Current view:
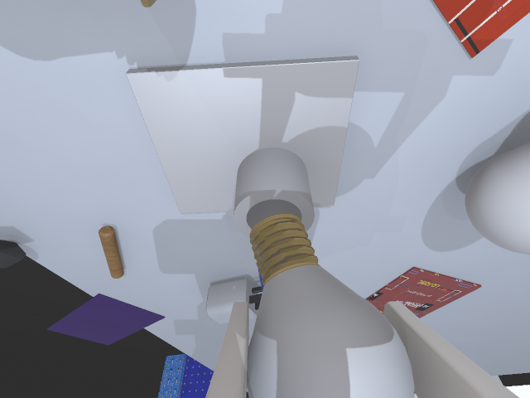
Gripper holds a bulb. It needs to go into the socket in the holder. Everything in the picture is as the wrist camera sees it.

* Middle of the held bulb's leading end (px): [275, 229]
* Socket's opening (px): [274, 218]
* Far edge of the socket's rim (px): [274, 235]
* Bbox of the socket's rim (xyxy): [246, 199, 301, 235]
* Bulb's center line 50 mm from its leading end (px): [316, 343]
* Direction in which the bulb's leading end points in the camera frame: [-0.27, -0.75, 0.61]
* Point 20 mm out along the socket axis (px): [275, 254]
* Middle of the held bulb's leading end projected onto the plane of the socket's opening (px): [274, 218]
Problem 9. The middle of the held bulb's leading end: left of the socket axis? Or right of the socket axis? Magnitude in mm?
Right, 0.4 mm
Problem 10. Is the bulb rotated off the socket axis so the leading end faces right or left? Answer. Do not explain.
Left
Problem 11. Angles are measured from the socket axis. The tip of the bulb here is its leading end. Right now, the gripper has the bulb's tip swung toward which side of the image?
Left
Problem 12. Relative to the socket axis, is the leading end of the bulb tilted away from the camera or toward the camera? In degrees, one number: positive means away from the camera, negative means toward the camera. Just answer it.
-6.7
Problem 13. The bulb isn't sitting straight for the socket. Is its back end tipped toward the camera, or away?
Away
